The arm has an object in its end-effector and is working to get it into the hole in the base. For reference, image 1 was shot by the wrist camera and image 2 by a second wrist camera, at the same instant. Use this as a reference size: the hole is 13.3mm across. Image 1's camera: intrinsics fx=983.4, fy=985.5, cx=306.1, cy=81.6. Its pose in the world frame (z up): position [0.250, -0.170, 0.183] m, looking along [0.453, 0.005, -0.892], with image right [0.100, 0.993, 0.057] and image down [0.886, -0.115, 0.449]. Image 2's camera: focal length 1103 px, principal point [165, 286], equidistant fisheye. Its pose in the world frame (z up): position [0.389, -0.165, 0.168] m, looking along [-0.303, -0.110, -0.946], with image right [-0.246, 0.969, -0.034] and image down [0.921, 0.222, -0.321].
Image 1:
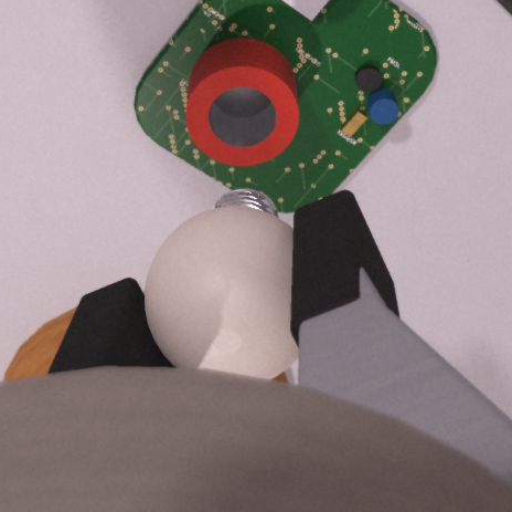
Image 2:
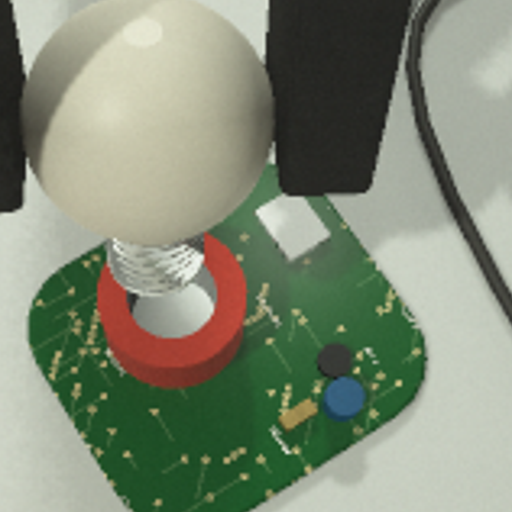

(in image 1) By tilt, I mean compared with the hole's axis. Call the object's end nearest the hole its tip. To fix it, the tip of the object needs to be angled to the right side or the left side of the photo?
It needs to be angled to the left side.

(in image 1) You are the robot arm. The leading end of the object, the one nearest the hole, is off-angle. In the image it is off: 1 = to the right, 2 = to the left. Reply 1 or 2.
1

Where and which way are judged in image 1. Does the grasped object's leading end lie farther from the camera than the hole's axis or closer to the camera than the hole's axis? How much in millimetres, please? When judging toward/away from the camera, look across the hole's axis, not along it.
farther, 4.5 mm

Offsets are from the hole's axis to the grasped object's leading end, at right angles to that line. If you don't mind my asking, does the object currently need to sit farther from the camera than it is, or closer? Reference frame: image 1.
closer

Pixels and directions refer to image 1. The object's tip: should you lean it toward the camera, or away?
toward

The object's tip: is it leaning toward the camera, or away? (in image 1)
away
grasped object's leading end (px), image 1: [245, 218]
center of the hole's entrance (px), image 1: [242, 117]
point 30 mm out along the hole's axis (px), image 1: [242, 203]
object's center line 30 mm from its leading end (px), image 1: [232, 305]
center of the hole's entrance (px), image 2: [171, 295]
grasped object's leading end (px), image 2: [155, 257]
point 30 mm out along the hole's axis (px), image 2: [164, 217]
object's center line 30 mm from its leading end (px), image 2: [146, 99]
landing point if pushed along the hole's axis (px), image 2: [163, 323]
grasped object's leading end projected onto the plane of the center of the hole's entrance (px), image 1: [245, 137]
